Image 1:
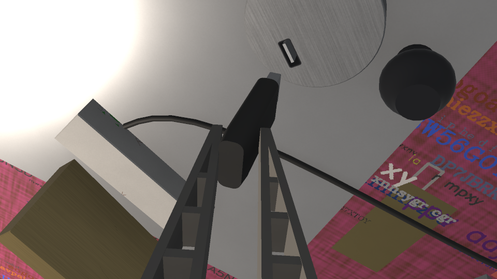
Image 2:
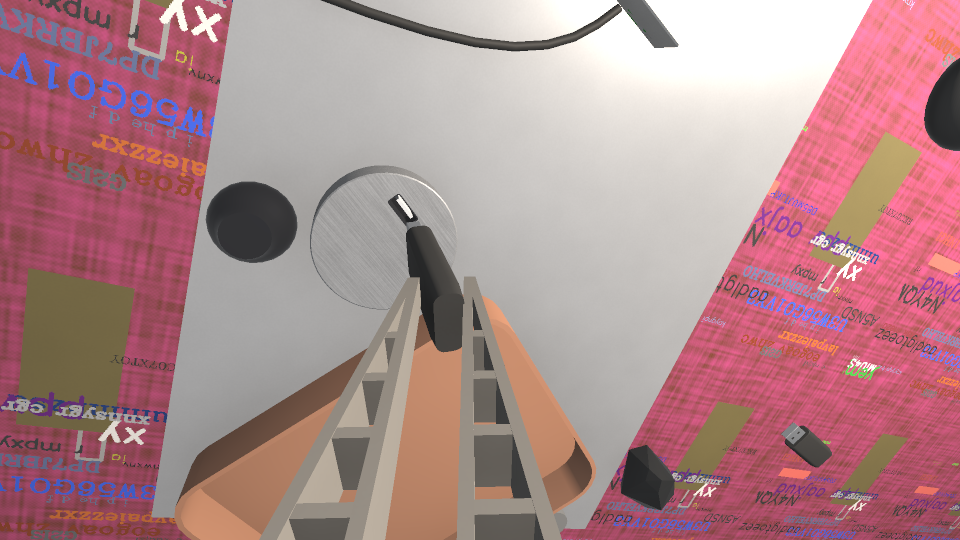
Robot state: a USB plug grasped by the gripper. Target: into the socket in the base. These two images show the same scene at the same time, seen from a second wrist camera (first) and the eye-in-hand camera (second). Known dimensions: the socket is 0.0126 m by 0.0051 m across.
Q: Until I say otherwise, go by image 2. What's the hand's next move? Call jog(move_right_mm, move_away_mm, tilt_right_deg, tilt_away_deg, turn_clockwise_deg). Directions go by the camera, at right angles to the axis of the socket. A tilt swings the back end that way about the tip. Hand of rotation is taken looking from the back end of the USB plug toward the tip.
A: jog(-0.2, -0.8, -1, -4, -31)

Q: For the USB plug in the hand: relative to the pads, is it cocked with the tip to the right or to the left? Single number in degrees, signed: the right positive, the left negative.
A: -15
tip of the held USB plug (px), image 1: (274, 86)
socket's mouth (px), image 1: (289, 53)
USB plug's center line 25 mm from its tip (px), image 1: (256, 117)
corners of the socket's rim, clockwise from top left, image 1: (278, 43), (289, 39), (300, 63), (290, 67)
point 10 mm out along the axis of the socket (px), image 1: (285, 63)
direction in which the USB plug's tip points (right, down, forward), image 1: [0.28, -0.52, 0.80]
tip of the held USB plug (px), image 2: (413, 237)
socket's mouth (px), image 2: (403, 210)
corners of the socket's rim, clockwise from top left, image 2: (388, 201), (398, 194), (417, 218), (407, 226)
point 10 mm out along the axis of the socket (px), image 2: (405, 217)
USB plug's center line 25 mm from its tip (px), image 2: (427, 270)
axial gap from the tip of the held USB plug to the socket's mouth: 31 mm
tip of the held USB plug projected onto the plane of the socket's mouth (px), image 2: (404, 212)
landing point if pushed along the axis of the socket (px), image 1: (289, 51)

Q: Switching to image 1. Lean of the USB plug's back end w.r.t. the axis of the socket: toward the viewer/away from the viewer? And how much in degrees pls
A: toward, 3°

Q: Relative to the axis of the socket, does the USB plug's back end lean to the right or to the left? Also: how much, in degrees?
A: left, 3°

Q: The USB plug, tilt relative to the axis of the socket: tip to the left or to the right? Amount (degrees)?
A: right, 3°
